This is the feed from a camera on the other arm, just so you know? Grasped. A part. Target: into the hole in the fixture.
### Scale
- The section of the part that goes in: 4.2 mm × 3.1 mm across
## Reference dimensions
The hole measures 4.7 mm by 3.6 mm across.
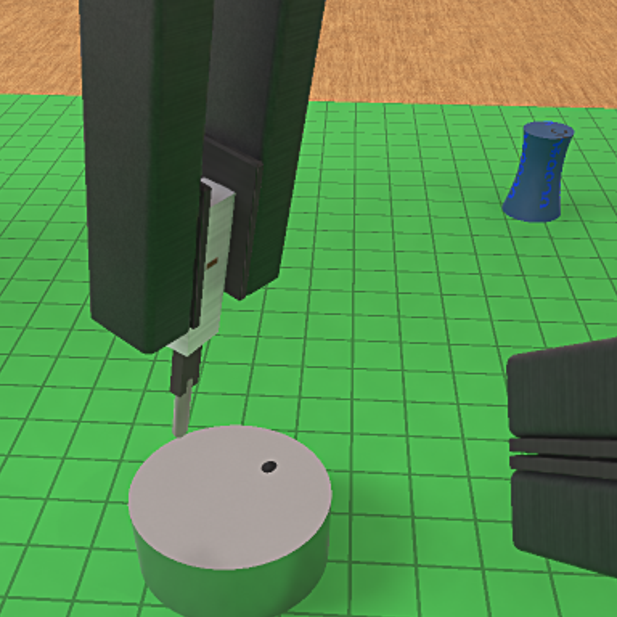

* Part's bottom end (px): [179, 433]
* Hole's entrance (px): [269, 466]
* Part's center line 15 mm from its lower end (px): [184, 382]
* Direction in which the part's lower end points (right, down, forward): [-0.17, 0.69, 0.70]
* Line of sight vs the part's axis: 45°
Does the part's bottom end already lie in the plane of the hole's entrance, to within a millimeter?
No
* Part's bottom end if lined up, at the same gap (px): [267, 396]
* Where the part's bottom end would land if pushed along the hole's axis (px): [188, 504]
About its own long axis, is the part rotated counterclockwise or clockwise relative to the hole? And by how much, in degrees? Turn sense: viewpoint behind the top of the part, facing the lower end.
Hard to tell from this view: somewhere between 23° clockwise and 10° counterclockwise. A closer look or another angle would help.
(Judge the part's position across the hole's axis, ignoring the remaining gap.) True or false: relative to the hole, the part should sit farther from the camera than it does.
True
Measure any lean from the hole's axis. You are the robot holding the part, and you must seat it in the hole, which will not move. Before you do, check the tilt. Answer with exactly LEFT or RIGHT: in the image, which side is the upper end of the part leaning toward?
RIGHT
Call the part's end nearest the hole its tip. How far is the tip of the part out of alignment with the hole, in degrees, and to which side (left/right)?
9 degrees, left
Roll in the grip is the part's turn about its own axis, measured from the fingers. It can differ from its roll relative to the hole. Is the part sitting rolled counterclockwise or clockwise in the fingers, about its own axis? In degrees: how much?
Can't tell exactly from this view: probably between 23° clockwise and 11° counterclockwise. I'd look again from closer, or from another side.
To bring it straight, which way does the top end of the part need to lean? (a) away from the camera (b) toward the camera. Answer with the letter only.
a
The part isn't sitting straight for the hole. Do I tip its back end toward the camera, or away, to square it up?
Away
